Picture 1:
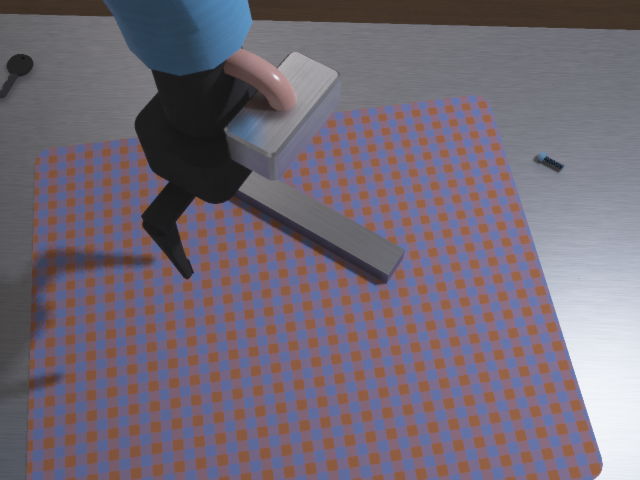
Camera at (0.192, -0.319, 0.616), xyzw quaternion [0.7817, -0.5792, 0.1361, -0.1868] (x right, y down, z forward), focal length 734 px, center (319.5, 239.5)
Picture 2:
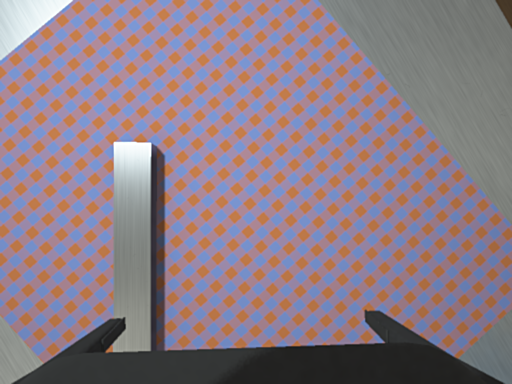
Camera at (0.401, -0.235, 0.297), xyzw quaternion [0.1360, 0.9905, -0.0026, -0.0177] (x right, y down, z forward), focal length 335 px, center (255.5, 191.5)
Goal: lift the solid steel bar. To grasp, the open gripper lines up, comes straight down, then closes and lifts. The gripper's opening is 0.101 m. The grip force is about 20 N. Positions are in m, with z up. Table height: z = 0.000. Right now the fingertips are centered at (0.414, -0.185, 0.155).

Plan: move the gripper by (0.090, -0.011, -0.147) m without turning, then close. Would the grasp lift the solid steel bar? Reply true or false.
true
